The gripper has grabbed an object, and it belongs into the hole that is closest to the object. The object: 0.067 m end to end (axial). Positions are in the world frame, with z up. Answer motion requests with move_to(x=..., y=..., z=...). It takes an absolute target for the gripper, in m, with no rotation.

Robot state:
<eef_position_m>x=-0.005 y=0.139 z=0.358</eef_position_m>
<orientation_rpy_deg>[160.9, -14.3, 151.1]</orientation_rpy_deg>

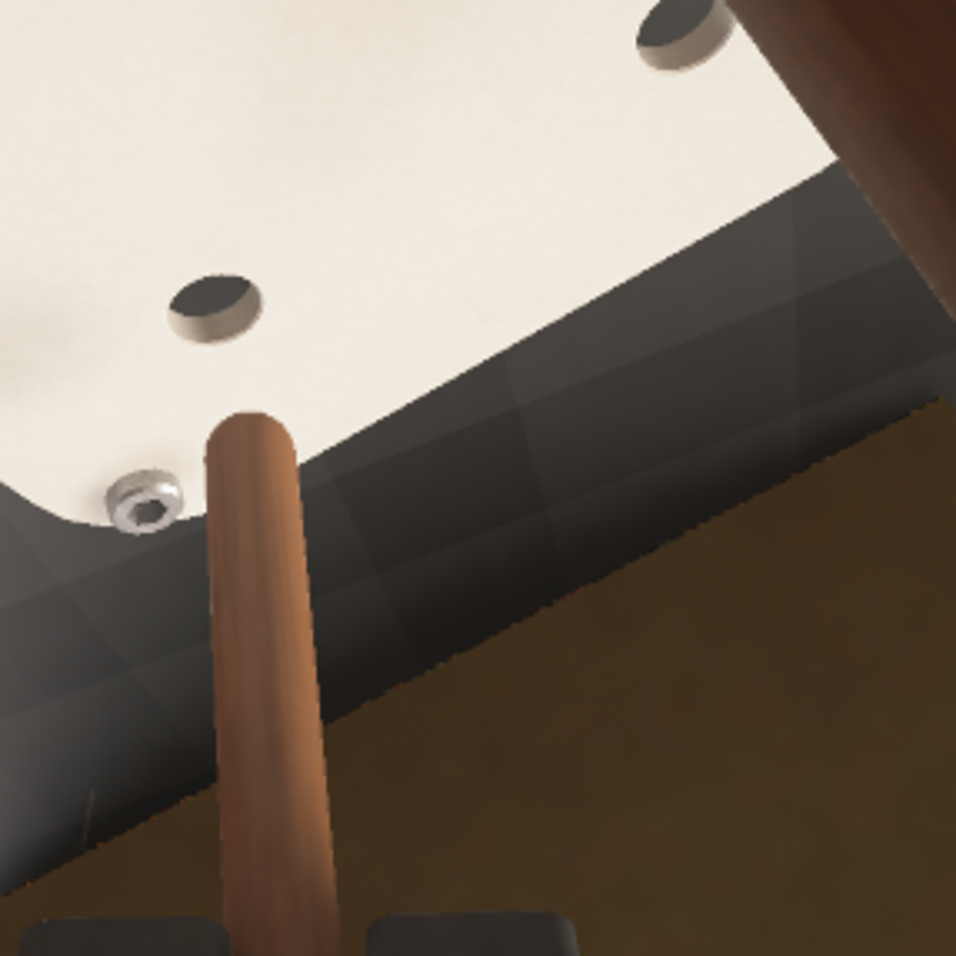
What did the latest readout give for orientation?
[160.9, -14.3, 151.1]

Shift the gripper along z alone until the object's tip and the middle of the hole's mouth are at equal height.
move_to(x=-0.005, y=0.139, z=0.350)
